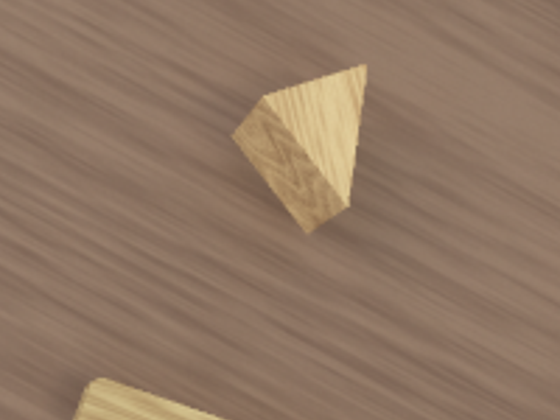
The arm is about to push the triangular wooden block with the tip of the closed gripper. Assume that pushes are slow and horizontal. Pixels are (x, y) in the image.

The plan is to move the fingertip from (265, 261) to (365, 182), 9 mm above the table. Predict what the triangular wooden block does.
It slides, and turns counterclockwise by about 50° (seen from above).
